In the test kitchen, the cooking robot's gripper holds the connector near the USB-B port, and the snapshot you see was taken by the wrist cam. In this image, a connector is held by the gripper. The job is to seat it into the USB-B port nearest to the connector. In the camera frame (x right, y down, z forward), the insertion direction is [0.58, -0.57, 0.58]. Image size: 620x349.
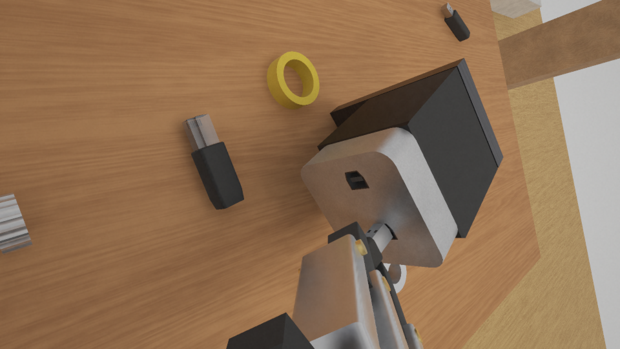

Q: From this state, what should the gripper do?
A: Tilt the connector's rear end 2 deg right and 2 deg away from the camera, pivoting on its tip. Move the connector 1.2 mm right and 0.6 mm away from the camera. Then push it straight in.
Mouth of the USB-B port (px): [384, 231]
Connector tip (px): [382, 229]
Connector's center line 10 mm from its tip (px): [371, 244]
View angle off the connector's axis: 51 deg
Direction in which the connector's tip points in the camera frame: [0.61, -0.52, 0.60]
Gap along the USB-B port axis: 0.3 mm
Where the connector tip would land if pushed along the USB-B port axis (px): [382, 229]
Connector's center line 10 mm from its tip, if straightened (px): [371, 245]
